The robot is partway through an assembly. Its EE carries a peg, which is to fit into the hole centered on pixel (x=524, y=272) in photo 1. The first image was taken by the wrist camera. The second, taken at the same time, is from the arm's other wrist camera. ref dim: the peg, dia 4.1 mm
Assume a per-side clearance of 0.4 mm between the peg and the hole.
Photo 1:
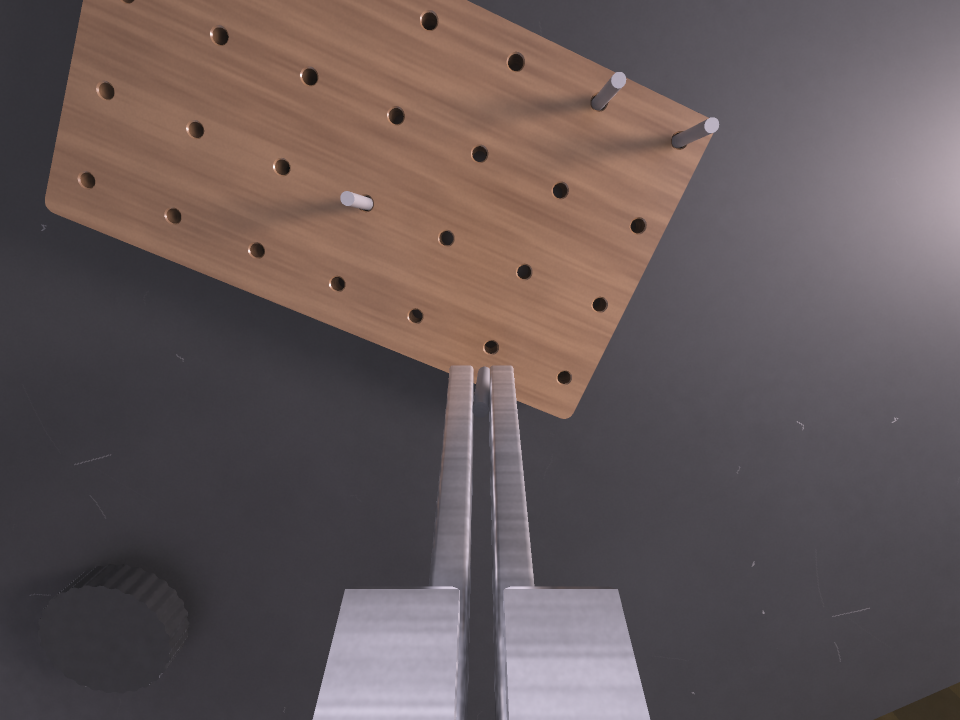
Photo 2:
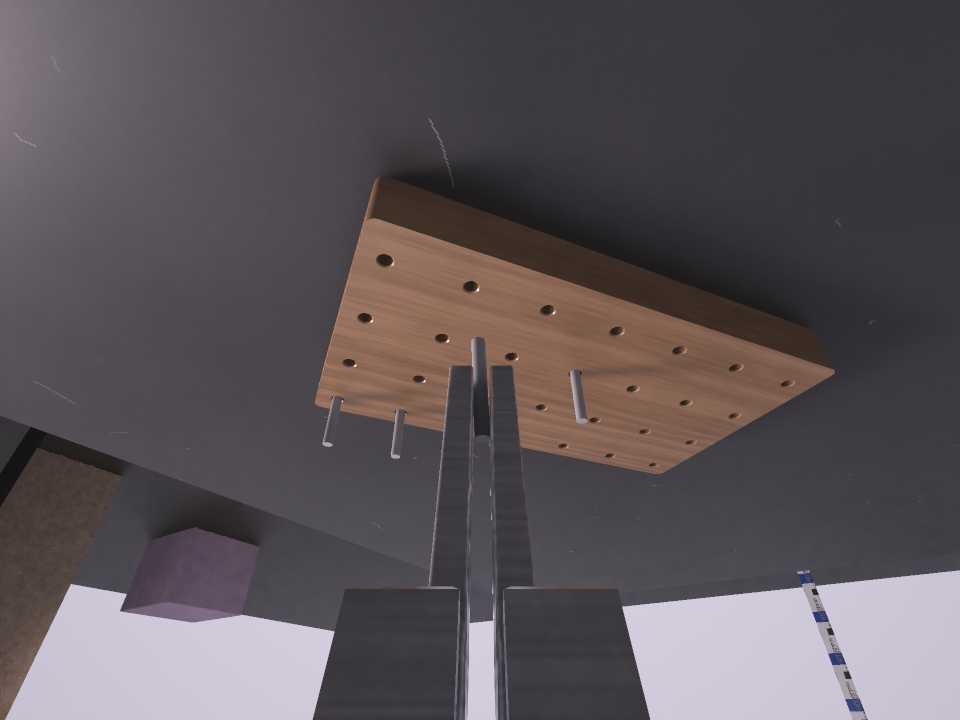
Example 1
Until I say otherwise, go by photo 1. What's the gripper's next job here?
Tilt the peg's rear end 2.1° to the right, pivoting on its leading end. Move the peg 14 mm to the right and 29 mm toward the top of the picture. Then slide it straight in.
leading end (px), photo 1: (484, 372)
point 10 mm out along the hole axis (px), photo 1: (526, 274)
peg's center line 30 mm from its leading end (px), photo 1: (480, 406)
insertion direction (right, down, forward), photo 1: [0.00, -0.24, 0.97]
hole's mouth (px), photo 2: (442, 338)
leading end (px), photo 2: (478, 341)
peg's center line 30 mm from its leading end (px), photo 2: (482, 431)
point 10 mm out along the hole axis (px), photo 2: (440, 360)
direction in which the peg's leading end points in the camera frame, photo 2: [-0.04, -0.79, 0.61]
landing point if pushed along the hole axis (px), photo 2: (478, 282)
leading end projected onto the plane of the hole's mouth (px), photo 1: (484, 353)
